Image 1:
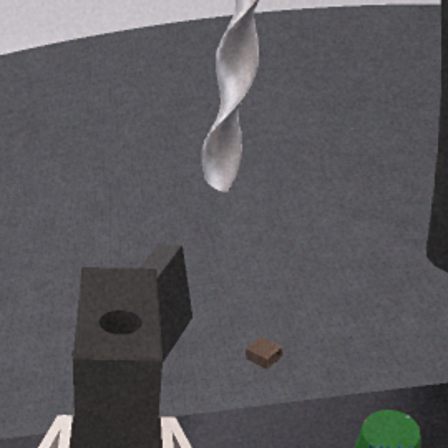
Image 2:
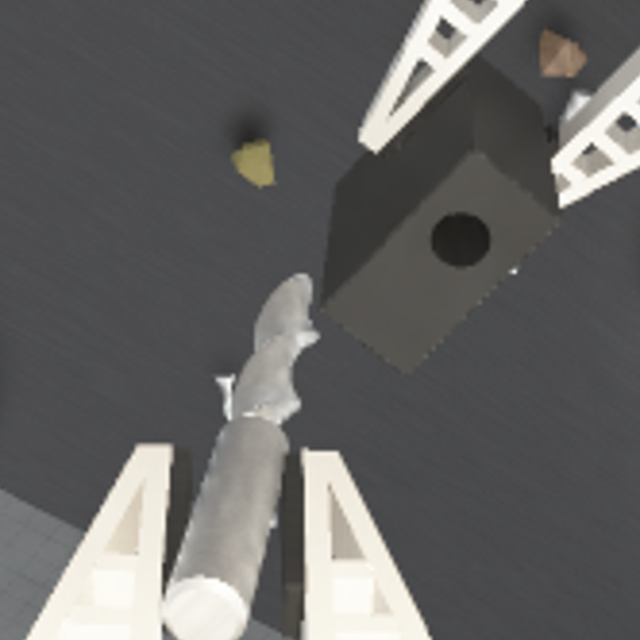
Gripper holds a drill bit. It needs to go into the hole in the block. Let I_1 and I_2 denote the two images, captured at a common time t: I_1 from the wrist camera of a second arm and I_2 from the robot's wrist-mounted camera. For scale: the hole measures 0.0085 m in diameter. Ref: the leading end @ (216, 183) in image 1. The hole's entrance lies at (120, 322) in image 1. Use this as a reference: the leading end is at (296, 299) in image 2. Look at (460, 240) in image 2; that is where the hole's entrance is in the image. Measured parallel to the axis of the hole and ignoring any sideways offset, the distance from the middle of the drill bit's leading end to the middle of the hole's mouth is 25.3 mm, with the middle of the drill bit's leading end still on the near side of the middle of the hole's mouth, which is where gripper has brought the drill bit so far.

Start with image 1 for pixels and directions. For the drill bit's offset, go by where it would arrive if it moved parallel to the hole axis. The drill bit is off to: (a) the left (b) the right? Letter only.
b
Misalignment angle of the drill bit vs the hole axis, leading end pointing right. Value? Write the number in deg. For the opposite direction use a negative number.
-4
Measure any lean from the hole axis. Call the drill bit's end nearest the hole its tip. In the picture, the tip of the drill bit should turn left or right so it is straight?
right
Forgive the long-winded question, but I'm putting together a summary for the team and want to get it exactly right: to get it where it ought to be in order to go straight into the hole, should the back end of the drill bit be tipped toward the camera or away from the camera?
Away
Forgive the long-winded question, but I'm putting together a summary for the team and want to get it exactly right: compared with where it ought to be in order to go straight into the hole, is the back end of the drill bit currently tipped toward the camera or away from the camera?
Toward
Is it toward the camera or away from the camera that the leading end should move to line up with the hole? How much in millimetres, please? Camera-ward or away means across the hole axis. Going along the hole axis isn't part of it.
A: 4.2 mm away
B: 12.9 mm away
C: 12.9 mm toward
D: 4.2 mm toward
C
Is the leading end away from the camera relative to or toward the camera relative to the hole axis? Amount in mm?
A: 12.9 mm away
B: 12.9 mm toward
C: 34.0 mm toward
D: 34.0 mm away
A
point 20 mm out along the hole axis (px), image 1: (121, 231)
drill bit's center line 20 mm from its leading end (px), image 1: (232, 86)
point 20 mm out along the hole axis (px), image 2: (463, 303)
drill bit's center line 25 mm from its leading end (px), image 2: (272, 383)
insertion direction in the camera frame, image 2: [0.15, -0.58, 0.80]
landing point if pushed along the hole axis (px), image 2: (309, 219)
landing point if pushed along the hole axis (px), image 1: (206, 293)
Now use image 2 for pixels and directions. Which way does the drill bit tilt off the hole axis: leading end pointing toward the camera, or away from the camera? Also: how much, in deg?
4 degrees away
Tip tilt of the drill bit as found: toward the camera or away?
As found, the tip is tilted 4° away from the camera.
